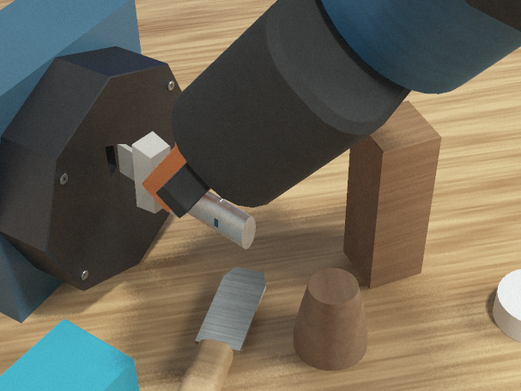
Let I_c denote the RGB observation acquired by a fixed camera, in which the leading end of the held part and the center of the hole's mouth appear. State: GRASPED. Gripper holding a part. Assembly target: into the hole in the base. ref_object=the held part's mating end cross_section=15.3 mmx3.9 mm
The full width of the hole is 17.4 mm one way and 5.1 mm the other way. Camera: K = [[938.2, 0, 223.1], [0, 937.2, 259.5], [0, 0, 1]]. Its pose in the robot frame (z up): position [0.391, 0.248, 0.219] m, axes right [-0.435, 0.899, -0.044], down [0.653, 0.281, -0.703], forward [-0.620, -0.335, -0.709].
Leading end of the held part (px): (121, 155)
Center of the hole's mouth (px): (111, 159)
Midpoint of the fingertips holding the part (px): (165, 187)
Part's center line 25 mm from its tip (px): (163, 181)
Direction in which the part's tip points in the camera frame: [-0.74, -0.47, 0.47]
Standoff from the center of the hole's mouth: 6.5 mm
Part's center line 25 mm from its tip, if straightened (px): (169, 174)
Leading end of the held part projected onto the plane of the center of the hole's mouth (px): (109, 150)
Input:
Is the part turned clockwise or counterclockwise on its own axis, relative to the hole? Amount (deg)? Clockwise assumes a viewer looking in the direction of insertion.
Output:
2° clockwise
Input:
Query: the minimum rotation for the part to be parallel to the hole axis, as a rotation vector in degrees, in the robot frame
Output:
[2, 0, 9]
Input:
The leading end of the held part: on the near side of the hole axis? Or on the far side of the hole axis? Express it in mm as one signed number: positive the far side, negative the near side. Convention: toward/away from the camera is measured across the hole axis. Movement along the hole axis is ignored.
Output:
-3.8
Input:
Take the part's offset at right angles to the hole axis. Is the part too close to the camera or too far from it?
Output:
Too close
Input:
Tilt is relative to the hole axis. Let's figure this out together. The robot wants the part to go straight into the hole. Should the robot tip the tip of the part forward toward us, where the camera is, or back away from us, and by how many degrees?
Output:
Forward toward us, 5 degrees.
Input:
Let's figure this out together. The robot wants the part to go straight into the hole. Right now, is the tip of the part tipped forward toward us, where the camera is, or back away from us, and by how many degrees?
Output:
Back away from us, 5 degrees.
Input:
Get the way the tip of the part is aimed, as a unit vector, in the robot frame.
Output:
[-0.28, -0.96, 0.03]
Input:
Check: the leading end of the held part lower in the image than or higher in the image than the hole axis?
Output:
Higher
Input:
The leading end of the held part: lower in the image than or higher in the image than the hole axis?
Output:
Higher
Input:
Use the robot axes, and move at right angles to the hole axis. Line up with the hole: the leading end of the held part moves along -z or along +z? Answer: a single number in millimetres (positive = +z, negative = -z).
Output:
-4.9
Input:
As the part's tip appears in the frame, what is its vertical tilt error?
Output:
Tip tilted up
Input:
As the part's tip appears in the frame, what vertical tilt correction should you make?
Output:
Tip tilted down
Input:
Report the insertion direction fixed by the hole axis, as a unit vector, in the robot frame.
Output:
[-0.13, -0.99, 0.00]
